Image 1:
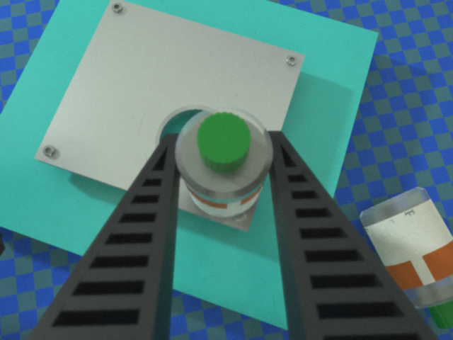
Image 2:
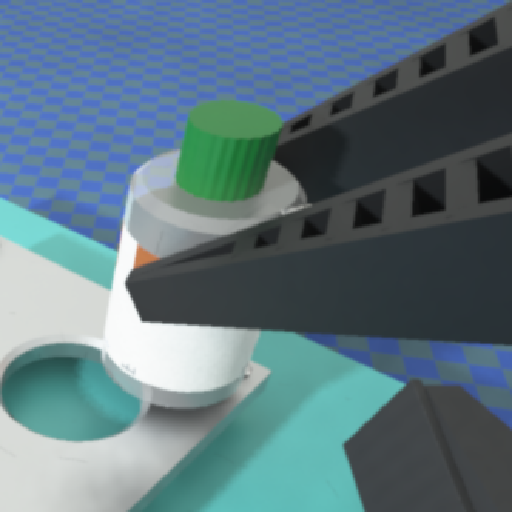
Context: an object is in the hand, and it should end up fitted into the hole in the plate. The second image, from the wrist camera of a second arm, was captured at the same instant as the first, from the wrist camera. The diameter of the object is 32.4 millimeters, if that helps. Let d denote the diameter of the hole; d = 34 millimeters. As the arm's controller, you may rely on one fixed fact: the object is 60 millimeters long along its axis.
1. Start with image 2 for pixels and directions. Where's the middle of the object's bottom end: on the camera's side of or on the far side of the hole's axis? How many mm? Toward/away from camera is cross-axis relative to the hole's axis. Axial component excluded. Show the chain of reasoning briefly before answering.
Image 2: bottom at [169, 366], hole at [71, 384]
Image 1: bottom at [224, 181], hole at [194, 141]
Let g be the gap along the axis, d the offset away from image 2's camera, and s the offset to the right in image 2
s ≈ 21.4 mm
In image 2 it looks 7.1 mm out along the axis: 0.73 g + 0.68 d - 0.06 s = 7.1
In image 1 it looks 8.4 mm across the axis (right is positive): 1.0 d - 0.09 s = 8.4
Solving: g = 1.9 mm, d = 10.3 mm
Final answer: 10.3 mm to the far side
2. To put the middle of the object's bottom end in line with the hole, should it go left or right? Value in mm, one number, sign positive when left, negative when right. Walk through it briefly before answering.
Bottom at [169, 366], hole at [71, 384]
Gap along the axis ≈ 1.7 mm
Pushed straight in, it lands at [168, 371]
Its miss has a component of 92.5 px right
Scale that way ≈ 4.31 px/mm
Offset = 92.5 / 4.31 = 21.5 mm
Final answer: 21.5
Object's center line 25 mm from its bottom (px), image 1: [224, 167]
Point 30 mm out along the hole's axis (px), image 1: [188, 117]
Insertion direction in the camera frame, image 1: [0.00, 0.25, 0.97]
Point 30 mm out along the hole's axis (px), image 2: [86, 280]
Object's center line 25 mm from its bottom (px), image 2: [192, 279]
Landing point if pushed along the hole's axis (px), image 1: [224, 182]
